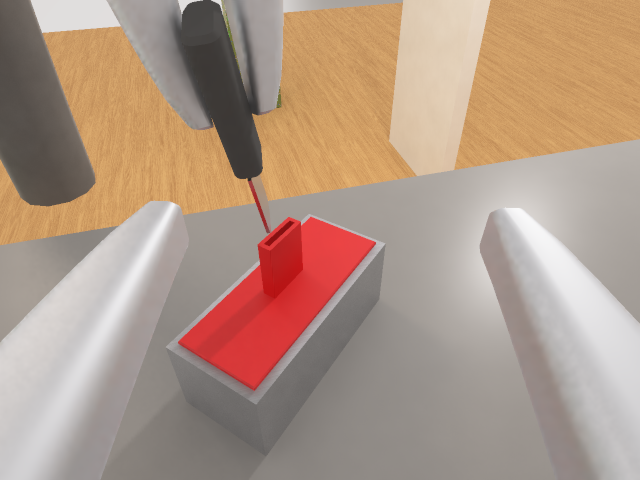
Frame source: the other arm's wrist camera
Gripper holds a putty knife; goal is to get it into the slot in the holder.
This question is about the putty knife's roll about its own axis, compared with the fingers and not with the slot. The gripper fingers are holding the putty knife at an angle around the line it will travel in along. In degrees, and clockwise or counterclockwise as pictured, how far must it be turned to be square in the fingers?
20 degrees, counterclockwise
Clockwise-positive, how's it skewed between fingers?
+20°
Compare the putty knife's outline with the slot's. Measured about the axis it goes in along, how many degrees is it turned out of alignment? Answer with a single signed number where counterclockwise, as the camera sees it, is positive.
+39 degrees
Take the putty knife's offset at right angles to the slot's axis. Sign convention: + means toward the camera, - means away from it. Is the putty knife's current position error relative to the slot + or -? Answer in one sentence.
The error is -.
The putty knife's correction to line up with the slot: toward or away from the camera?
Toward
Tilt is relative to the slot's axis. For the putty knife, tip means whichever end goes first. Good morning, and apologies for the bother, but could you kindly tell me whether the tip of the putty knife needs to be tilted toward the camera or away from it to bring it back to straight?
Toward
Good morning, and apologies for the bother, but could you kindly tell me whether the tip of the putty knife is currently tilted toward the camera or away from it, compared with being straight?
Away
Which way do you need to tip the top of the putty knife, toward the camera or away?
away
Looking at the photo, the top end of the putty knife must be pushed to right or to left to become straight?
right
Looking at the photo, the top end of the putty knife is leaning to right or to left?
left
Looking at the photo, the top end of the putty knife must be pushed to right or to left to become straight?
right
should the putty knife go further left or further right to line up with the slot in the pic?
further right
